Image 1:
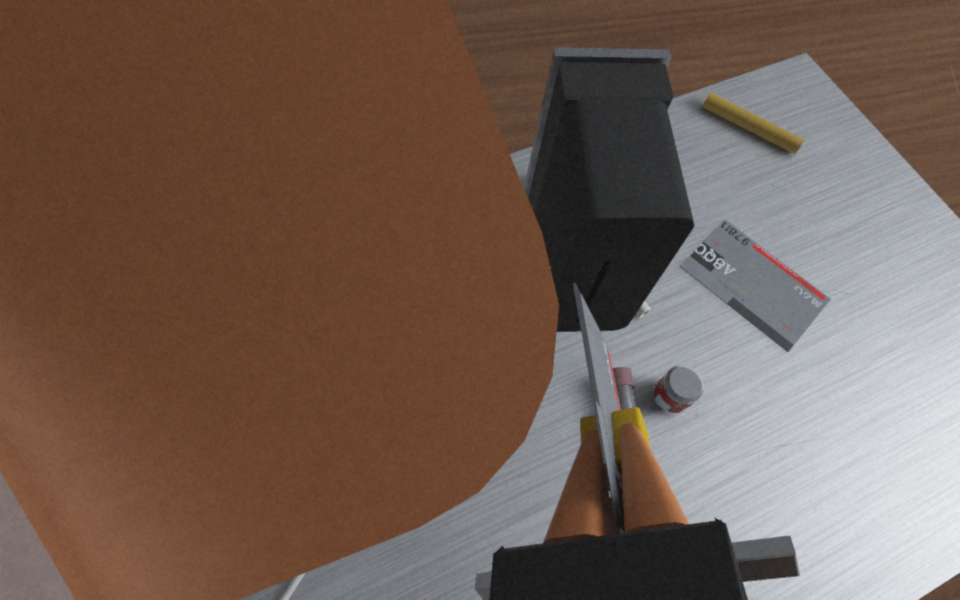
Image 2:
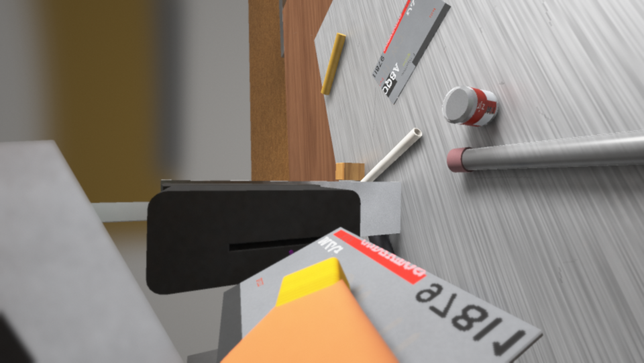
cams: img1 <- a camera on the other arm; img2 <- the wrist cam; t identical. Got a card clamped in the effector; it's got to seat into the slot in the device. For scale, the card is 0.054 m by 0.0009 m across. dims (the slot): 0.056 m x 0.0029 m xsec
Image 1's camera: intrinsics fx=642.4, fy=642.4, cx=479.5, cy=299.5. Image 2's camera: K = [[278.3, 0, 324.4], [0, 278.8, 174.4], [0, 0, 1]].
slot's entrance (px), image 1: [591, 295]
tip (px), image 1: [592, 317]
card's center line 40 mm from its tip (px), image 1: [609, 409]
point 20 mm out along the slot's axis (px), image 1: [598, 339]
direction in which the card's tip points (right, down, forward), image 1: [-0.06, -0.83, 0.55]
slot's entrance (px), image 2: [291, 242]
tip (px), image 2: [286, 258]
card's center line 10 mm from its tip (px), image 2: [290, 266]
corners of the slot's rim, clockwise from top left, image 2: [229, 244], [343, 234], [343, 240], [229, 251]
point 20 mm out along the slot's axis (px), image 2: [306, 253]
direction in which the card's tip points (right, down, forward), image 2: [-0.30, 0.00, 0.95]
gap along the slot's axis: 13.3 mm
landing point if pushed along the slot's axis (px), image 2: [277, 250]
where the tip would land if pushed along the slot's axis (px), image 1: [587, 288]

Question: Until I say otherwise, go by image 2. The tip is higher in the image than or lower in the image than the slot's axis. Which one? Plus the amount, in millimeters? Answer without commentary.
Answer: lower, 3.0 mm

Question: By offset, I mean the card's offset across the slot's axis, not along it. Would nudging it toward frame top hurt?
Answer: No

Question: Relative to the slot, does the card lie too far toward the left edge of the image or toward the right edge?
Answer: It lies too far toward the left edge.

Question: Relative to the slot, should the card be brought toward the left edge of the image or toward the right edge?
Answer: It should be brought toward the right edge.

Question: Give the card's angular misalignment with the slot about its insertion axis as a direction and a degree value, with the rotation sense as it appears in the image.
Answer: anticlockwise 26 deg

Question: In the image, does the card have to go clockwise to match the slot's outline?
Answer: Yes.

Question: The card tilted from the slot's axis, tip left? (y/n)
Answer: no

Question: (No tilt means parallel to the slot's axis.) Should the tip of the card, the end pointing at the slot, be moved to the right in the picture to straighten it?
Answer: No

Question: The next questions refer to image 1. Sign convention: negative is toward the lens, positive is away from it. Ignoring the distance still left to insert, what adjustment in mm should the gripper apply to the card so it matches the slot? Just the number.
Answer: 7.2

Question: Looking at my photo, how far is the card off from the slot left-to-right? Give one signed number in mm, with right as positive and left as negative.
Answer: -1.2 mm

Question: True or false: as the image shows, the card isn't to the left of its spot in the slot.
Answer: False
